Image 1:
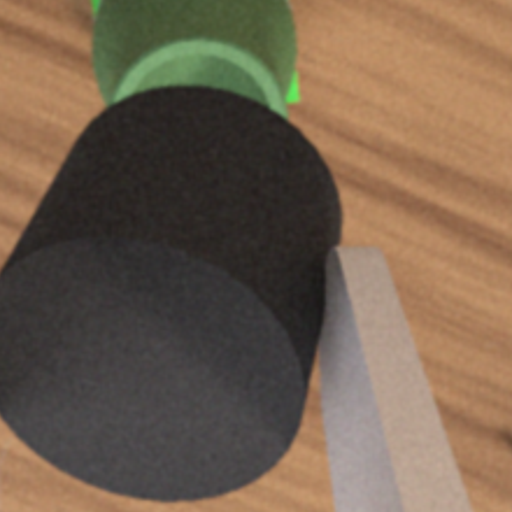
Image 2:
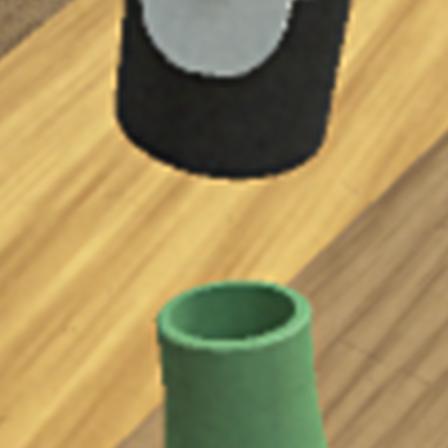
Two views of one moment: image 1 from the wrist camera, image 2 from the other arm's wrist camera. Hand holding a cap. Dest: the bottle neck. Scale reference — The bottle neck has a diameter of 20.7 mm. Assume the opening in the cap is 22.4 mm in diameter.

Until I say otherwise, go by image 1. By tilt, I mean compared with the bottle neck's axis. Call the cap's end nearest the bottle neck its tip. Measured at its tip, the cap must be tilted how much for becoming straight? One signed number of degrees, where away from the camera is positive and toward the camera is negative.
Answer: +13°
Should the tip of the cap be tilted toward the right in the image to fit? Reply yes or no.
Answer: no
